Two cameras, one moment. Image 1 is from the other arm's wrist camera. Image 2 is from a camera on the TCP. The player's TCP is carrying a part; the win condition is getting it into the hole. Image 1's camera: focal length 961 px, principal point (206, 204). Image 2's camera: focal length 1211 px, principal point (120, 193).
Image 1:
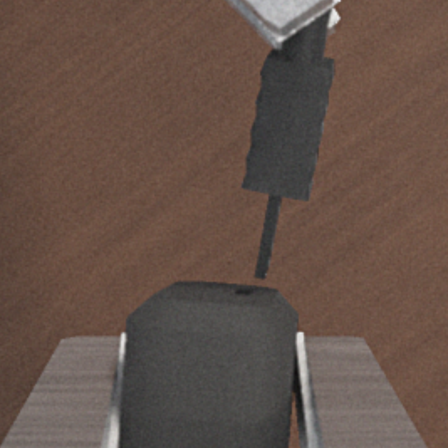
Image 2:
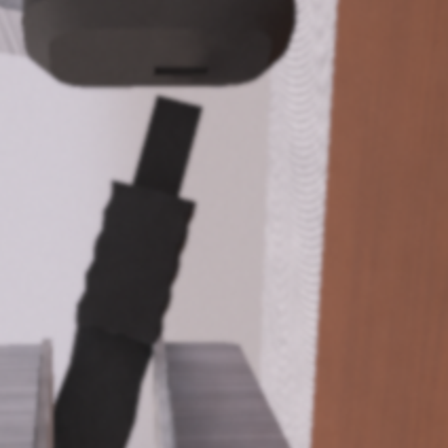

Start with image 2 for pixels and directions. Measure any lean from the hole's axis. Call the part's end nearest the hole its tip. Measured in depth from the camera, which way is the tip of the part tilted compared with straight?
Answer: Toward the camera
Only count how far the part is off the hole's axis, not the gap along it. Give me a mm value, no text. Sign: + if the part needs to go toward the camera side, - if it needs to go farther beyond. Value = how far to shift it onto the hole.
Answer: 1.7
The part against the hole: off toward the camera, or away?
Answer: away
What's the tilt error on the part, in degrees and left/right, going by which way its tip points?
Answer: 16.6° right
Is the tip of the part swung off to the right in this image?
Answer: Yes.
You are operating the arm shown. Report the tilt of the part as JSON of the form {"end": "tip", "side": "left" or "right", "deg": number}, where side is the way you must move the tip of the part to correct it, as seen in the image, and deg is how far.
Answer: {"end": "tip", "side": "left", "deg": 16.6}
